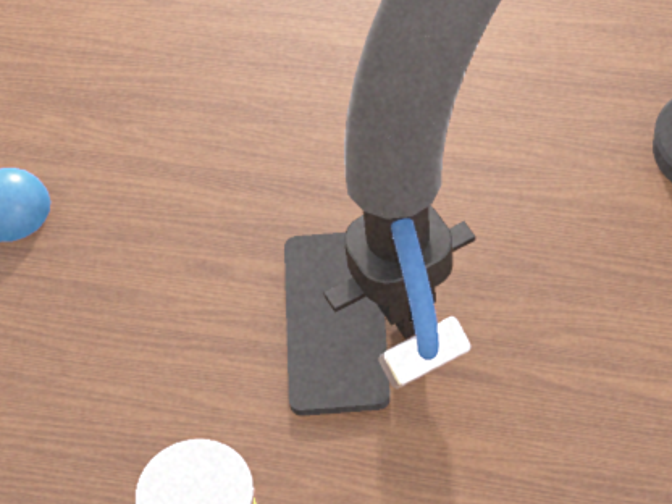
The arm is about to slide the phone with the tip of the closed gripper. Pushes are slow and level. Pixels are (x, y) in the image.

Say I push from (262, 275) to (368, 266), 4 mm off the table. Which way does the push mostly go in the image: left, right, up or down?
right

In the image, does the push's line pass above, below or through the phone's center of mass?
Above it

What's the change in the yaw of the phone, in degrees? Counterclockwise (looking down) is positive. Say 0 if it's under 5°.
-42
